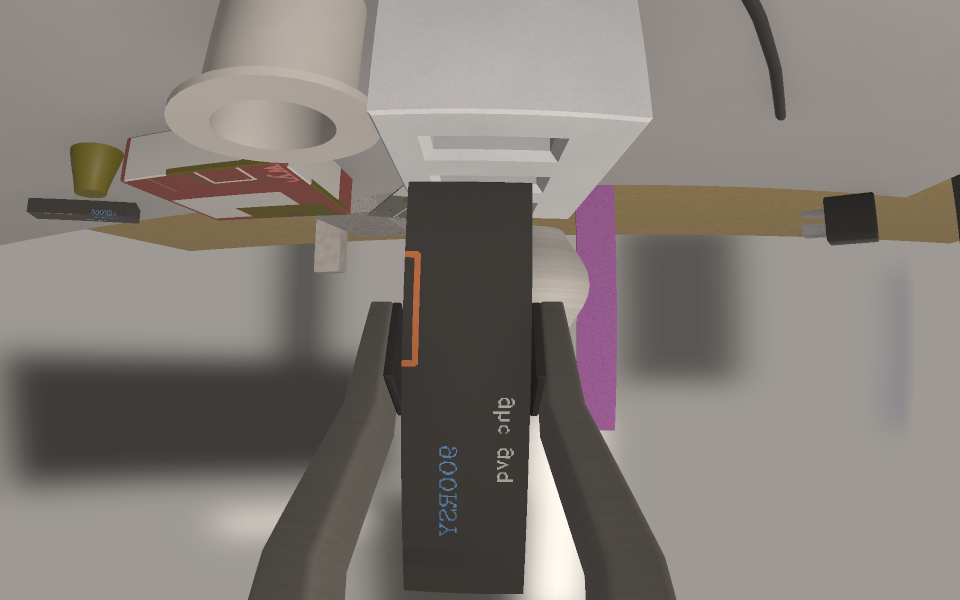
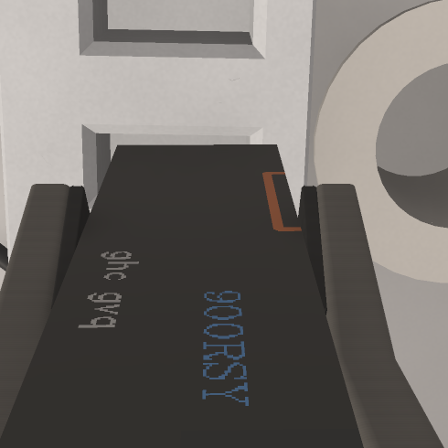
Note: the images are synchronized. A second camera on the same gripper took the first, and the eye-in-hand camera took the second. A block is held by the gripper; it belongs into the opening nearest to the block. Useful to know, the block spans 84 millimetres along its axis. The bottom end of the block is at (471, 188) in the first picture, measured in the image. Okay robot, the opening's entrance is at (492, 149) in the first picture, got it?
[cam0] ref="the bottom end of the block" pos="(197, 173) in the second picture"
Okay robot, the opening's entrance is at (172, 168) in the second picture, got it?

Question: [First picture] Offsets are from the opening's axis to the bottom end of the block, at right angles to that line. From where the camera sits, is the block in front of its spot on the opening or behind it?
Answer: behind

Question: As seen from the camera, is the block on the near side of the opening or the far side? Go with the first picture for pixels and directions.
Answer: far

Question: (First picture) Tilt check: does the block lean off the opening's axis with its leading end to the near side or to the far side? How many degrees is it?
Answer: Far side, 1°

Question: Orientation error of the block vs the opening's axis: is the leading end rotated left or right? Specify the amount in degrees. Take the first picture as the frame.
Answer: Right, 1°

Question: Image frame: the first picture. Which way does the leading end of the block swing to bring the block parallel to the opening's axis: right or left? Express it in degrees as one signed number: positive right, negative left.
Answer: -1
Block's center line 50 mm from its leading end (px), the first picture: (465, 433)
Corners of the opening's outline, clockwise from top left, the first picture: (428, 139), (558, 141), (550, 159), (432, 157)
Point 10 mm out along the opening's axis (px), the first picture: (492, 195)
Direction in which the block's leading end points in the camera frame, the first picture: [0.02, -1.00, 0.08]
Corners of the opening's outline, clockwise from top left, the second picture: (94, 136), (250, 138), (248, 200), (95, 197)
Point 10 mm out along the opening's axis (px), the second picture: (168, 186)
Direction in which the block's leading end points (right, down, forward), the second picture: [-0.02, -0.31, 0.95]
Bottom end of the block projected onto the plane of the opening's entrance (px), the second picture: (198, 159)
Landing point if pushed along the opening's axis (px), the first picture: (471, 151)
